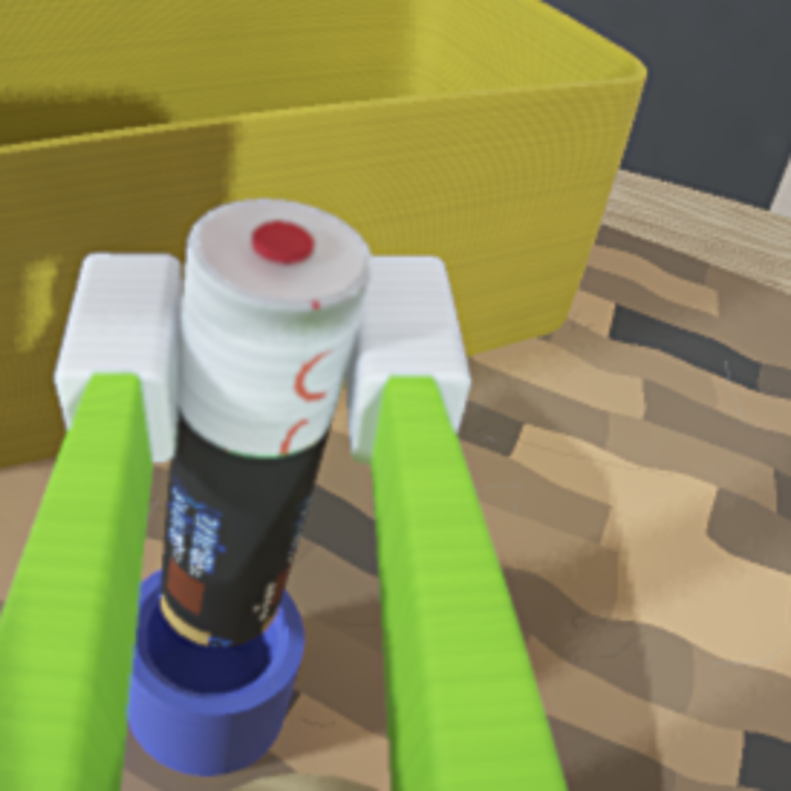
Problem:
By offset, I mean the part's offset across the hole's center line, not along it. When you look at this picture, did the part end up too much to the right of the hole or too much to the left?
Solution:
right

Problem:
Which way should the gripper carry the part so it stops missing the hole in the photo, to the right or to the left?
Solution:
It should carry it to the left.

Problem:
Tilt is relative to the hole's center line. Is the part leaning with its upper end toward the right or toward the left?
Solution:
Its upper end is leaning toward the right.

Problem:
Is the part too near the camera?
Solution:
No
